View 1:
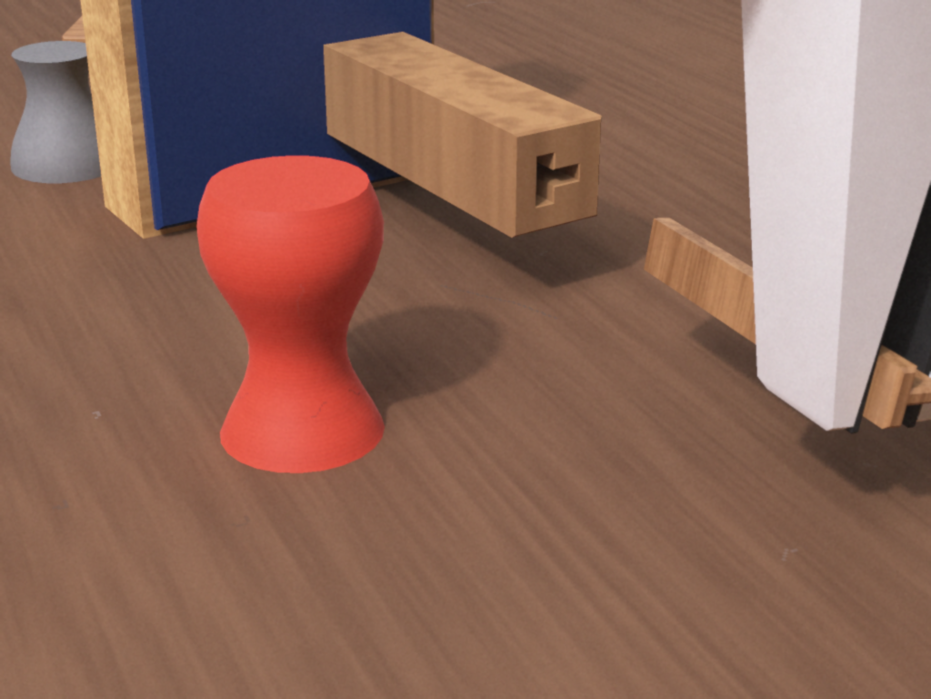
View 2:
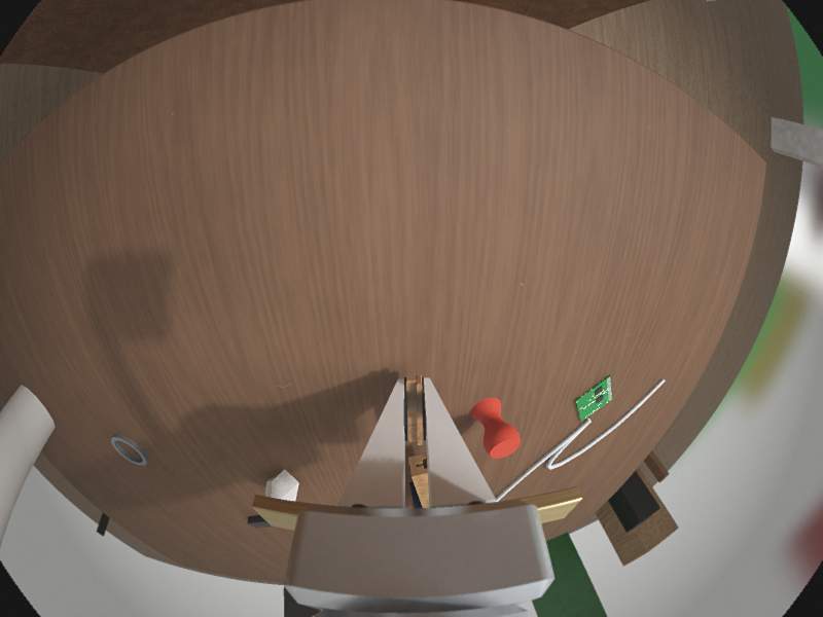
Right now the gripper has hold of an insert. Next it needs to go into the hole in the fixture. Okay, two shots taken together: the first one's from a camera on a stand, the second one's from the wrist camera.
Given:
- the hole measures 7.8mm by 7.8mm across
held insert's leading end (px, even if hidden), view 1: (669, 242)
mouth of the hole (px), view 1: (558, 177)
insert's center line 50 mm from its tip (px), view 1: (918, 398)
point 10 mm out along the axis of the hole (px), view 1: (599, 197)
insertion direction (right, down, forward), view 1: [-0.55, -0.38, 0.75]
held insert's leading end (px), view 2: (415, 440)
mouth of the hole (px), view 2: (421, 464)
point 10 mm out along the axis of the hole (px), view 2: (419, 456)
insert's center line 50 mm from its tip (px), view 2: (413, 379)
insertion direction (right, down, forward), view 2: [0.15, 0.85, 0.50]
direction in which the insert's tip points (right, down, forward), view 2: [0.02, 0.87, 0.49]
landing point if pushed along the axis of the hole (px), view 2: (421, 462)
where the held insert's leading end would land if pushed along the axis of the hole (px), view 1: (557, 186)
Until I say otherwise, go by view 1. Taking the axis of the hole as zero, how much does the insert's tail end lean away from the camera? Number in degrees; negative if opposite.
-7
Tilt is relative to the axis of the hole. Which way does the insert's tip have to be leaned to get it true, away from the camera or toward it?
Toward
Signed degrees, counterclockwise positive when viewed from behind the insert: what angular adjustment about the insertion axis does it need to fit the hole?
+9
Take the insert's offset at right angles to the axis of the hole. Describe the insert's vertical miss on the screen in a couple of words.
Too far down
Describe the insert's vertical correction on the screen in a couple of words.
Move it up
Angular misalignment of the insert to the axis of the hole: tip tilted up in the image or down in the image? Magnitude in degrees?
up, 3°
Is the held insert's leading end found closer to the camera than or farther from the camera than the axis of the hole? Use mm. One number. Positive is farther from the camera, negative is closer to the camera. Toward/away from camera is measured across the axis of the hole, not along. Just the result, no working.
+0.8
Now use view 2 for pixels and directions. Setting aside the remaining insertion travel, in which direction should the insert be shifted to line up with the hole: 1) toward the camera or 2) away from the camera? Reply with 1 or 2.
1
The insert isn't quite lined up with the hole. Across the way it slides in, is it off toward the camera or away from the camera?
away
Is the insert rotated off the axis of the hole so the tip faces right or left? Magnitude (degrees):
left, 7°
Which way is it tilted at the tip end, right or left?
left
